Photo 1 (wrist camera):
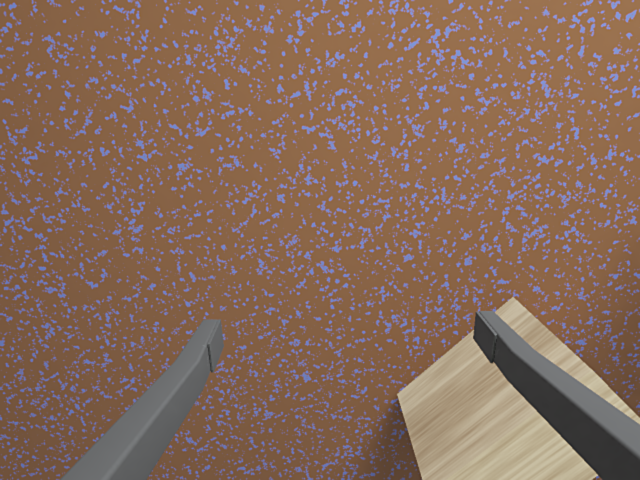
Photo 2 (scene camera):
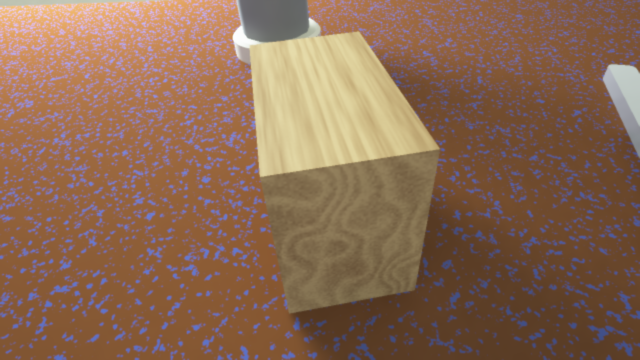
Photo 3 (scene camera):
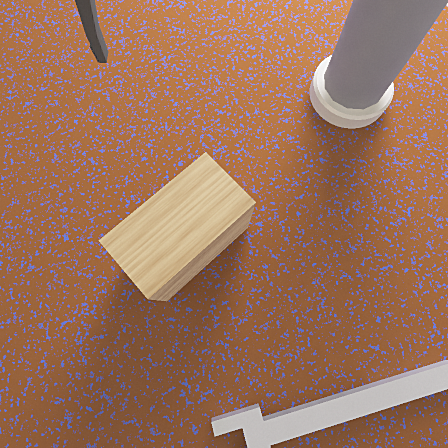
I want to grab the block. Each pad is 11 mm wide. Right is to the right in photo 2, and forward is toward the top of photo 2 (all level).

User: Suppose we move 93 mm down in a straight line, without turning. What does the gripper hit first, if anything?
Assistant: Nothing
